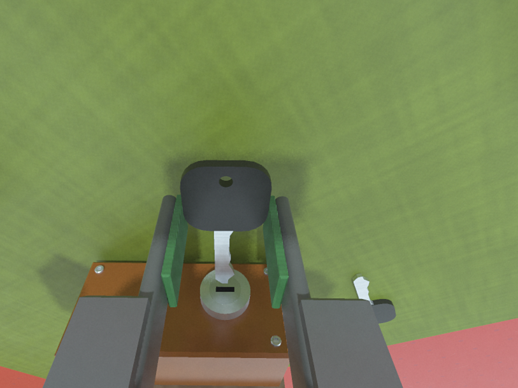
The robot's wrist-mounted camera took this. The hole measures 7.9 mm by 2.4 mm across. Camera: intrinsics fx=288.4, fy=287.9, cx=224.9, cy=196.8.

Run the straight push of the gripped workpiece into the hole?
Yes. It's lined up and straight, so guide it straight in.
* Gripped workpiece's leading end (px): [224, 281]
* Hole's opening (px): [225, 289]
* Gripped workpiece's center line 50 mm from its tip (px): [225, 188]
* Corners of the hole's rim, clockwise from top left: [215, 286], [234, 286], [234, 292], [215, 291]
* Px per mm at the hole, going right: 2.4
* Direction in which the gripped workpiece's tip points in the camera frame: [-0.01, 0.74, 0.67]
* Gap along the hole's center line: 6.5 mm
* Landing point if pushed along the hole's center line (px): [224, 289]
